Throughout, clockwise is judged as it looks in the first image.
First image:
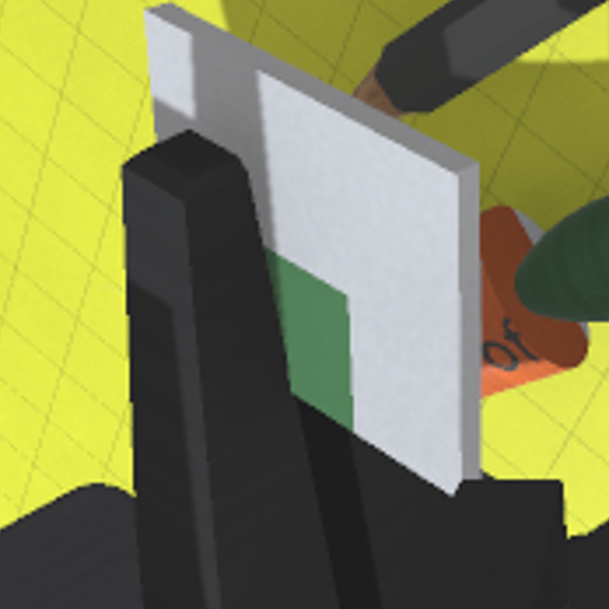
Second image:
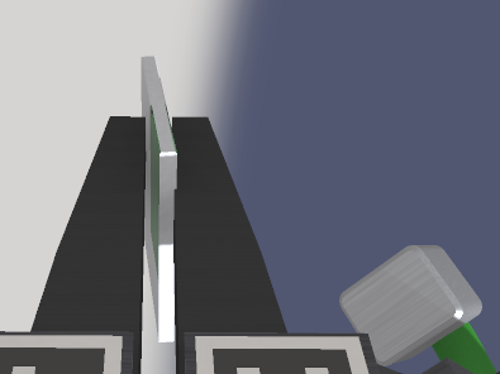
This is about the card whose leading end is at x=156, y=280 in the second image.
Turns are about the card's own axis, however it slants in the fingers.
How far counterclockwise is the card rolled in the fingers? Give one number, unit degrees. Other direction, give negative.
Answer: -6

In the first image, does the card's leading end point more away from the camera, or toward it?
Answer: toward
